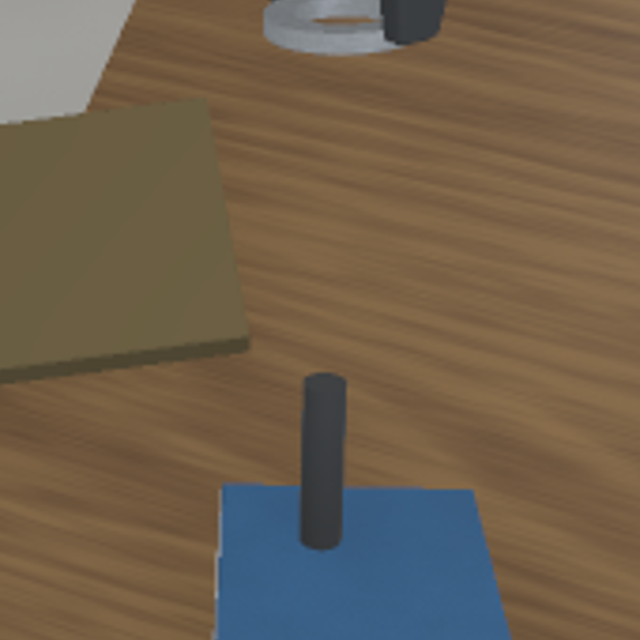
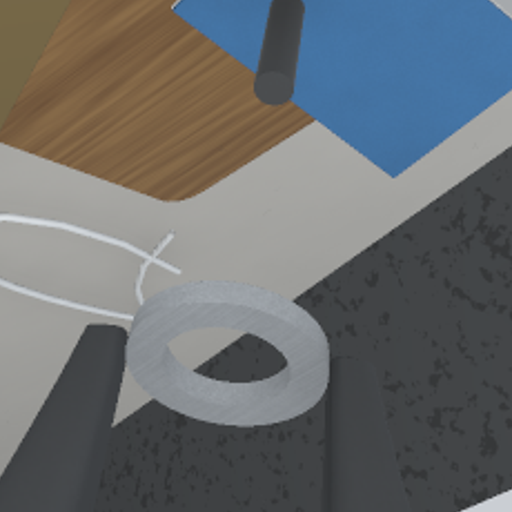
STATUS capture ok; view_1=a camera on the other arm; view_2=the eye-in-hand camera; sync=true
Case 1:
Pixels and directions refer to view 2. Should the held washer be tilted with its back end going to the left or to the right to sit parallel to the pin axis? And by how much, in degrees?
Left, 2 degrees

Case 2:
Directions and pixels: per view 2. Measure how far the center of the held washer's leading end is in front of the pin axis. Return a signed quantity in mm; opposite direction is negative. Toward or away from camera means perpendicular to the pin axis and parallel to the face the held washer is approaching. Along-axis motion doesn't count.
+2
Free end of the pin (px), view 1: (325, 382)
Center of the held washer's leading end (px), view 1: (344, 30)
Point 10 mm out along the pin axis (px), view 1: (326, 342)
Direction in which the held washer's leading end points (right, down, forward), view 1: [0.06, 0.90, 0.43]
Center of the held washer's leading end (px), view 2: (228, 345)
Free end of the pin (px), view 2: (273, 88)
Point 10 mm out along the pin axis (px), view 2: (269, 112)
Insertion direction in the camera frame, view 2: [0.17, -0.55, 0.82]
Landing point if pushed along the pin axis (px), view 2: (274, 81)
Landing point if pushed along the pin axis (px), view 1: (333, 379)

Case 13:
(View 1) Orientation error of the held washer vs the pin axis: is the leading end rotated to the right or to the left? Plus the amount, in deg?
Right, 1 degree

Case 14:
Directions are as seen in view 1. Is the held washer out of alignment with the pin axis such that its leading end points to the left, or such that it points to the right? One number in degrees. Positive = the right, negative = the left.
+1

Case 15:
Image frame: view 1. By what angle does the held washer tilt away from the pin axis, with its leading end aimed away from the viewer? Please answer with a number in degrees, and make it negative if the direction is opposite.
+3

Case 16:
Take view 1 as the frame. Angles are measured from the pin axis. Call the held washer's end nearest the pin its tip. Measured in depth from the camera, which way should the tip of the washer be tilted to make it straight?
Toward the camera
